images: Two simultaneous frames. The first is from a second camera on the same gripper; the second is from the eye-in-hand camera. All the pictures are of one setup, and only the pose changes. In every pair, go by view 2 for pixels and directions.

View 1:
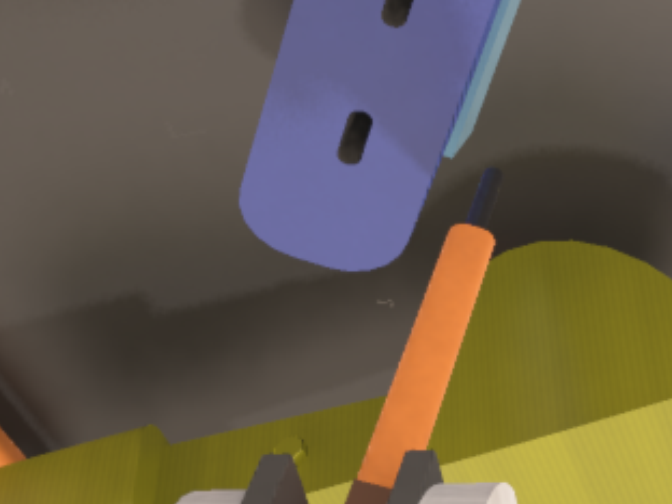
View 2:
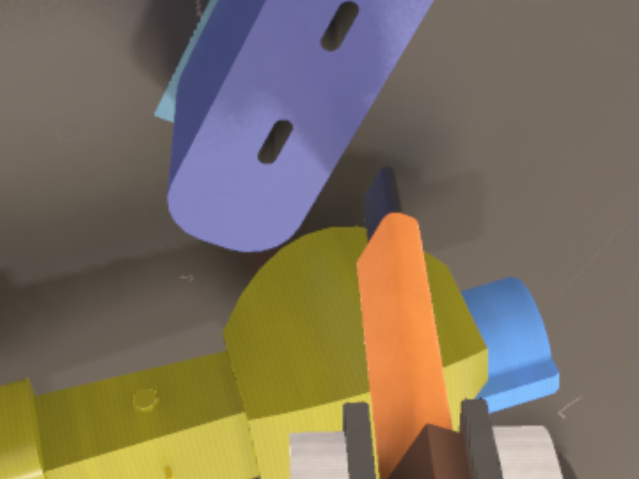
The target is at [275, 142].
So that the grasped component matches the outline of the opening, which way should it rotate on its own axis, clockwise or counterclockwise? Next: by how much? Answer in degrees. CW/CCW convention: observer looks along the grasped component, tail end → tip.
Clockwise, 1°

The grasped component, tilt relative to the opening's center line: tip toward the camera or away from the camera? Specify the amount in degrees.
0°

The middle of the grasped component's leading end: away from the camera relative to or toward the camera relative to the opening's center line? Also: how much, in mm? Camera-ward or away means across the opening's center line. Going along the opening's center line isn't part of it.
Away, 5 mm
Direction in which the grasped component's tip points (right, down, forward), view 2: [-0.01, -0.52, 0.85]
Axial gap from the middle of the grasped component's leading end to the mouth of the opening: 1 mm

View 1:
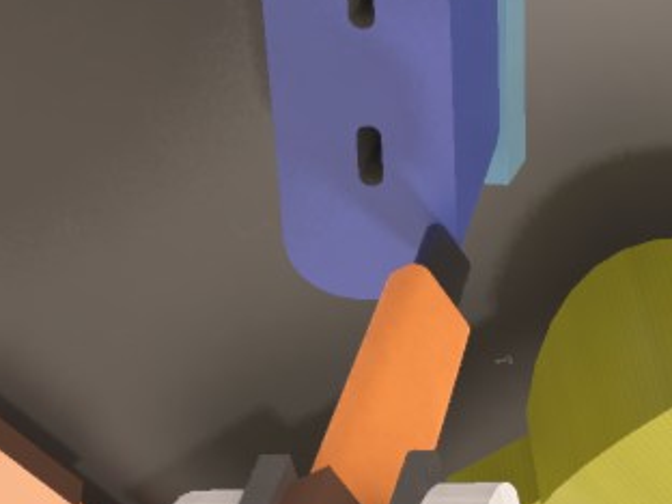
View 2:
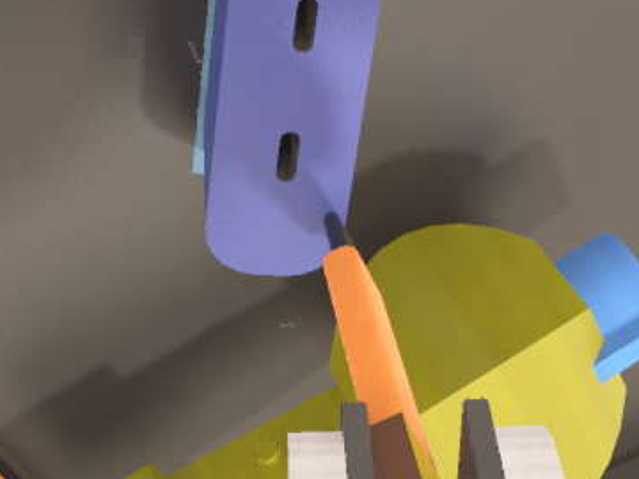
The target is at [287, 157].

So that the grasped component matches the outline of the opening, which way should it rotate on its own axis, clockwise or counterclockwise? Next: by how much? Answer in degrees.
Clockwise, 31°

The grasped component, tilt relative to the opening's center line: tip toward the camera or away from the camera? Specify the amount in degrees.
Away, 5°

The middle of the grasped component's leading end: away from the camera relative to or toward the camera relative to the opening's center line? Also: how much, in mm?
Away, 9 mm
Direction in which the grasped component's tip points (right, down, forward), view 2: [-0.10, -0.37, 0.92]
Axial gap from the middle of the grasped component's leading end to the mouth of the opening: 0 mm
